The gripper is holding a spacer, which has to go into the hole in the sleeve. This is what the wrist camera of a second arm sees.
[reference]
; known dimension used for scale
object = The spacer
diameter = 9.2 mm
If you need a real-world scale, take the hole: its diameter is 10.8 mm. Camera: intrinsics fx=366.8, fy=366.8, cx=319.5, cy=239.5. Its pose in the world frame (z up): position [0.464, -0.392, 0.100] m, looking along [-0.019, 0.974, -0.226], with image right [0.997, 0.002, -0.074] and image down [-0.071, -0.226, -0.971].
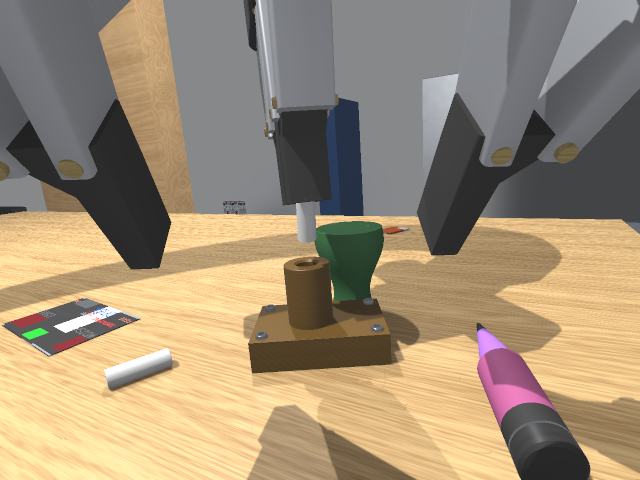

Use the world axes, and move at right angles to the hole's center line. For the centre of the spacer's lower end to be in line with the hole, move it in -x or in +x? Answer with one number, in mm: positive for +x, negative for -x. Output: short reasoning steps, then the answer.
Move right ≈ -1.4 mm, along [1.00, 0.06, 0.00]
Move away from the camera ≈ -0.2 mm, along [-0.06, 1.00, 0.00]
x: -1.4 × 1.0 + -0.2 × -0.06 = -1.4 mm
Final answer: -1.4

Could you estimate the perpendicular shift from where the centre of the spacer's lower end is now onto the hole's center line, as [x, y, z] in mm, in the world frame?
[-1.4, -0.3, 0.0]

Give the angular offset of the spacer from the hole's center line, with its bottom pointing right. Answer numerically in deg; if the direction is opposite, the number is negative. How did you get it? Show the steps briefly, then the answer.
Bottom at (307, 238)
10 mm back along its center line: (306, 220)
If it were straight, that would be at (305, 219)
The difference has a component of 0.8 px right
At about 2.04 px/mm, that's 0.8 / 2.04 = 0.4 mm
Its back end leans asin(0.4 / 10) = 2° that way, so its bottom points left
Final answer: -2

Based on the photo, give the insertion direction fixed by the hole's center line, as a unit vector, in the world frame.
[0.00, 0.00, -1.00]

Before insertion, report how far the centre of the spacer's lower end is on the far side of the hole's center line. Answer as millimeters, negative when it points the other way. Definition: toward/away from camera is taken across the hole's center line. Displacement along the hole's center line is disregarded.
+0.2

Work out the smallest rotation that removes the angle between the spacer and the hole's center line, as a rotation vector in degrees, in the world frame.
[-11, -3, 0]
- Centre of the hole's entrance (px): (306, 262)
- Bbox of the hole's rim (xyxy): [295, 259, 316, 266]
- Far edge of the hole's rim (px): (306, 259)
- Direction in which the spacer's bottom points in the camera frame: [0.02, 0.91, 0.41]
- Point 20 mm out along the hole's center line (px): (303, 224)
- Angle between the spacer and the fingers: 20°
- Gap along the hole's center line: 12.4 mm
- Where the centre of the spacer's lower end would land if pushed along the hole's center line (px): (309, 262)
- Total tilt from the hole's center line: 11°
